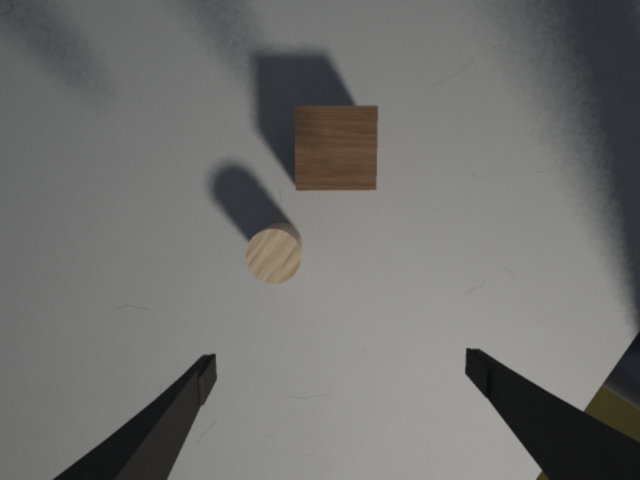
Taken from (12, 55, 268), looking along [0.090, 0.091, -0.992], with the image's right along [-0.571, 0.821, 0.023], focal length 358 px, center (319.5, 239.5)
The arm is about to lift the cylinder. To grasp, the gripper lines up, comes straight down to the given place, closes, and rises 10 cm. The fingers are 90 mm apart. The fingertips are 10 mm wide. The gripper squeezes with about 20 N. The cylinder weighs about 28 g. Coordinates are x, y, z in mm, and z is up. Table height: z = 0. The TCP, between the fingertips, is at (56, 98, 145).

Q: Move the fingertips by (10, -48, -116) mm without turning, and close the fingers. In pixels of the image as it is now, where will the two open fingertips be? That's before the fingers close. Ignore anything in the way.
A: (192, 257) and (327, 255)

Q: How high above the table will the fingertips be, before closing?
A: 29 mm

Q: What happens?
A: It's held firmly, and lifts cleanly.

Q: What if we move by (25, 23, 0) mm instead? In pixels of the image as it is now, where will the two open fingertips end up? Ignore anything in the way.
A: (231, 451) and (472, 444)
